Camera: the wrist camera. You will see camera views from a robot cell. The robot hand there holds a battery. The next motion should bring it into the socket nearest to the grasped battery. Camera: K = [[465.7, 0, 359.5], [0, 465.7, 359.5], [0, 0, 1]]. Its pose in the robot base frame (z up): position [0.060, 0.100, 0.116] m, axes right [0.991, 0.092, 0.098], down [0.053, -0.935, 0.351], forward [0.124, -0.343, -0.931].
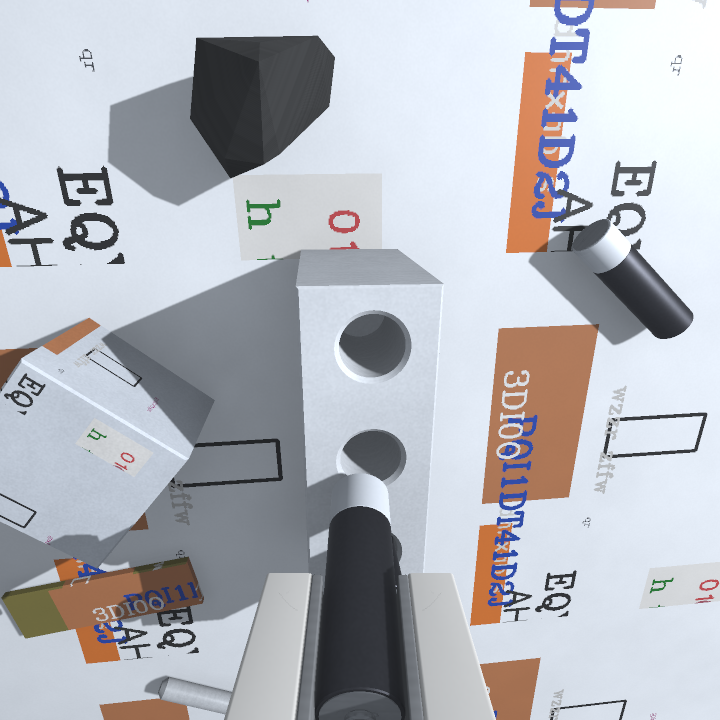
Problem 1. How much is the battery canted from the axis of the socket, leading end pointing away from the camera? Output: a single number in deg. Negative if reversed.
-4

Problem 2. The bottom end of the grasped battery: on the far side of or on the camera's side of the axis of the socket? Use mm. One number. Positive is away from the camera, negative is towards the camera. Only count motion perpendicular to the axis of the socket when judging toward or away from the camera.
7.9

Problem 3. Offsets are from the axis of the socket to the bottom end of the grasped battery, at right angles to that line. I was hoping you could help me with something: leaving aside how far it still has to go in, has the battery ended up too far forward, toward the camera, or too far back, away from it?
back

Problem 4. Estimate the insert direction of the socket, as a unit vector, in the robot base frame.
[0.00, 0.00, -1.00]

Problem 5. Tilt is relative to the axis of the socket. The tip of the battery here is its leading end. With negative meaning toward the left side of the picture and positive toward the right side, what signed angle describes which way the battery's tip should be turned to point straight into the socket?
-6°

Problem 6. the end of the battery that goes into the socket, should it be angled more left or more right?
left

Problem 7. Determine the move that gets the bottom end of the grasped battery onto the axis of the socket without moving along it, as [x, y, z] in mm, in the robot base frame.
[2.3, 8.8, 0.0]

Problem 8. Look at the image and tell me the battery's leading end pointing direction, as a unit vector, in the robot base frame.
[0.09, 0.09, -0.99]

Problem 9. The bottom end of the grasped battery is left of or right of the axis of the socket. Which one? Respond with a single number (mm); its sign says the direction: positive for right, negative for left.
-4.4

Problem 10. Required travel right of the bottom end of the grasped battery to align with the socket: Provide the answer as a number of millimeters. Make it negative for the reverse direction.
4.4

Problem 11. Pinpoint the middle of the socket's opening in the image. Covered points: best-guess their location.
[371, 460]

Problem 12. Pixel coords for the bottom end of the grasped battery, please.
[360, 494]

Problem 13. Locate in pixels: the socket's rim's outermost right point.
[401, 454]

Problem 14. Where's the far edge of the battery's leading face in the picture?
[364, 515]

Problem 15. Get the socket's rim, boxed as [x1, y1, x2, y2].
[340, 433, 401, 486]

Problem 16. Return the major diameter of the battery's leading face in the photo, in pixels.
56 px

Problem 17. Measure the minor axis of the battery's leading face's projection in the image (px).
44 px

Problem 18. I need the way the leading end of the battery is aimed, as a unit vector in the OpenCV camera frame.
[0.00, -0.43, 0.90]

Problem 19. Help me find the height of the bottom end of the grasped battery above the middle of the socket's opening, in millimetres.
2.2 mm

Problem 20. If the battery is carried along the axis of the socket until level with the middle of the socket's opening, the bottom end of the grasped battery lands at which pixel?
[359, 489]

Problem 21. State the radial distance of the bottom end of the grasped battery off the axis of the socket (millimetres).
9.1 mm
